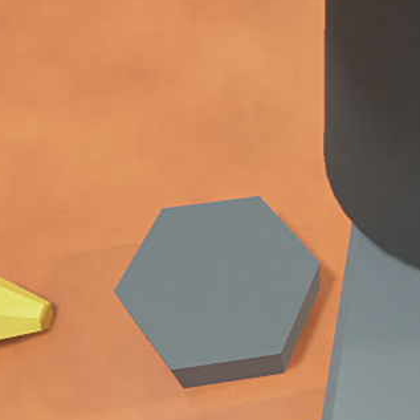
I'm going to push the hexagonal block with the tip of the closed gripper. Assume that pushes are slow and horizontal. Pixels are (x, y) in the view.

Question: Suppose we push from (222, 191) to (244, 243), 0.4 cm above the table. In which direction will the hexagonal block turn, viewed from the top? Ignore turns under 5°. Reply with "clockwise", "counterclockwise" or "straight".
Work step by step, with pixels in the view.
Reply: In the view, it goes mostly down.
The center of mass is at (222, 289). Projected to the push's height, it's at (224, 297).
The push's line passes right of the center of mass.
Pushing down, right of the center of mass, turns it clockwise.
Answer: clockwise
